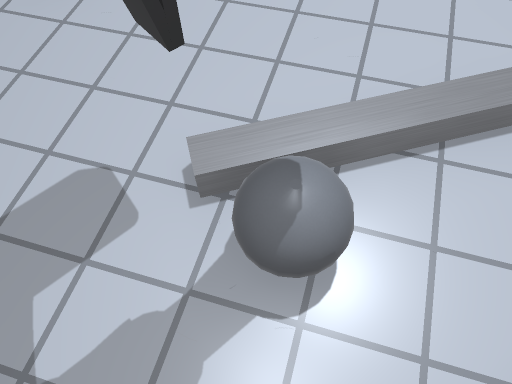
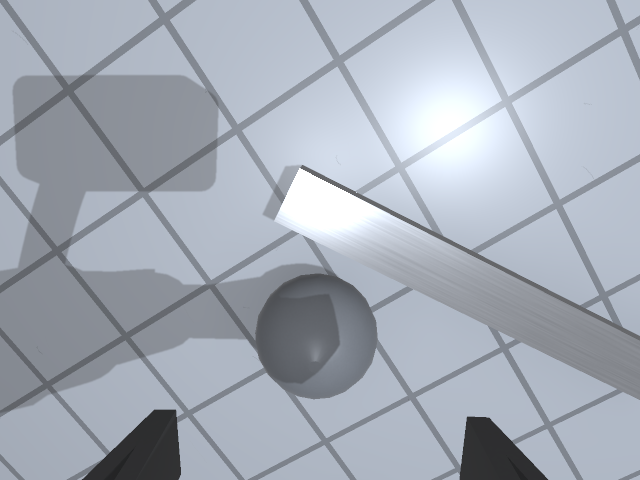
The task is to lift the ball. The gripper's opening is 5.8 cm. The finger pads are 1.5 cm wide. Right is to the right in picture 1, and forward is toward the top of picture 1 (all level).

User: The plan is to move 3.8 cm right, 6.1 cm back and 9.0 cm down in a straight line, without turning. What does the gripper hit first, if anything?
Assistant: Nothing
